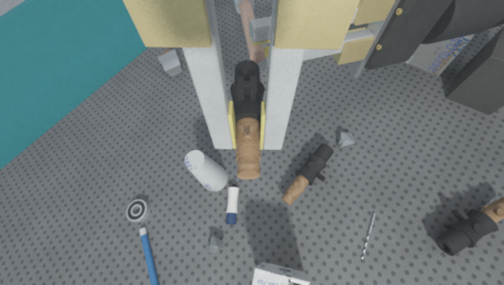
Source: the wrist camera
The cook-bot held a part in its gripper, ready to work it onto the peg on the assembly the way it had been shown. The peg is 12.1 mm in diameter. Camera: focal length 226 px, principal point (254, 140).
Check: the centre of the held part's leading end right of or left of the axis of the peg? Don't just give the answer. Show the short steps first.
Leading end at (247, 69), peg at (257, 57)
Gap along the axis ≈ 2.7 mm
Pushed straight on, it lands at (246, 67)
Its miss has a component of 12.8 px left
Scale that way ≈ 1.22 px/mm
Offset = 12.8 / 1.22 = 10.5 mm
So: Left

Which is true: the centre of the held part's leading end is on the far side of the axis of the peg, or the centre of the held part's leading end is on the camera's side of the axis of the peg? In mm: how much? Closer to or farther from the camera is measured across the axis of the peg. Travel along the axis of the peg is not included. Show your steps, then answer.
Leading end at (247, 69), peg at (257, 57)
Gap along the axis ≈ 2.7 mm
Pushed straight on, it lands at (246, 67)
Its miss has a component of 7.6 px away from the camera
Scale that way ≈ 0.95 px/mm
Offset = 7.6 / 0.95 = 8.0 mm
So: Far side, 8.0 mm

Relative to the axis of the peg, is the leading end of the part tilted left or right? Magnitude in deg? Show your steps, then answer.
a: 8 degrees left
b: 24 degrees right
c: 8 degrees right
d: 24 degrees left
Leading end at (247, 69)
50 mm back along its center line: (247, 119)
If it were straight, that would be at (257, 118)
The difference has a component of 9.2 px left
At about 1.39 px/mm, that's 9.2 / 1.39 = 6.6 mm
Its tail end leans asin(6.6 / 50) = 8° that way, so its leading end points right
So: c
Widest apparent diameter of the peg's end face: 15 px
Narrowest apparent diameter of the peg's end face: 12 px
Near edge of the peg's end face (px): (256, 51)
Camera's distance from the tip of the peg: 19.3 cm
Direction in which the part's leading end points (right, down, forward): [-0.03, -0.87, 0.49]
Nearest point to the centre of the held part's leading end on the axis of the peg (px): (258, 59)
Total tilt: 8 degrees
